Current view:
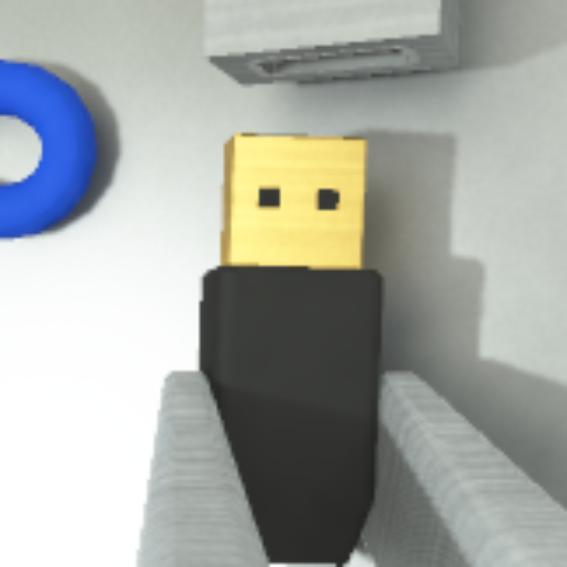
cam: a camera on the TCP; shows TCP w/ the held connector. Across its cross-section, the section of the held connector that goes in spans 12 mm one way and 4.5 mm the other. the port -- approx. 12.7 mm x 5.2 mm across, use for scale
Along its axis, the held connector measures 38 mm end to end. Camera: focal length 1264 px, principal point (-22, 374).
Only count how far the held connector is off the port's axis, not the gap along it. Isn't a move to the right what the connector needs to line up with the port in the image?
Yes
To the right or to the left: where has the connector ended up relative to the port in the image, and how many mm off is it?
To the left, 3.2 mm
